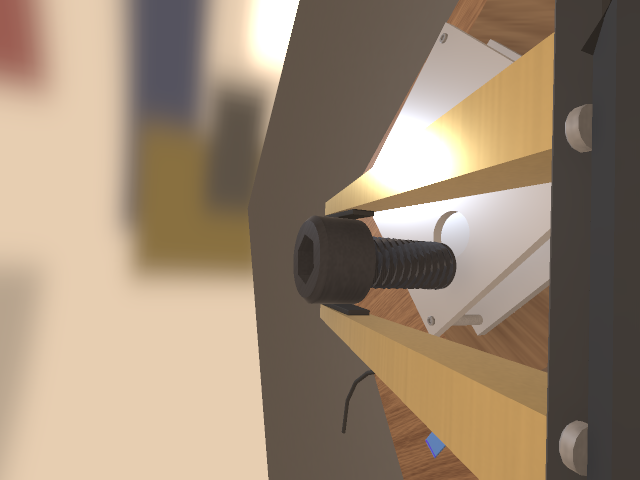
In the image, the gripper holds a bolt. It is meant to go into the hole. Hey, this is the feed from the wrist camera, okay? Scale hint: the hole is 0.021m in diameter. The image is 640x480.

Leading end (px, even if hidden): [439, 265]
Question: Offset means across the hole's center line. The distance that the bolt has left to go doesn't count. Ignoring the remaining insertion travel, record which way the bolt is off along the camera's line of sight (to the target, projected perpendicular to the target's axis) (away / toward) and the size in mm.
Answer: Toward, 5 mm
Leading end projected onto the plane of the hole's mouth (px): [455, 266]
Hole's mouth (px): [450, 234]
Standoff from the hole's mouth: 9 mm
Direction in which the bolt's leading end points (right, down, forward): [0.93, 0.07, 0.36]
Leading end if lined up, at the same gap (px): [434, 233]
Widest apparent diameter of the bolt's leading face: 44 px
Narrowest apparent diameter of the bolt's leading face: 32 px
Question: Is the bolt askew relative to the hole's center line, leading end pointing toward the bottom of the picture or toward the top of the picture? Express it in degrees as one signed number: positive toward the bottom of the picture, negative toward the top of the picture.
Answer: 0
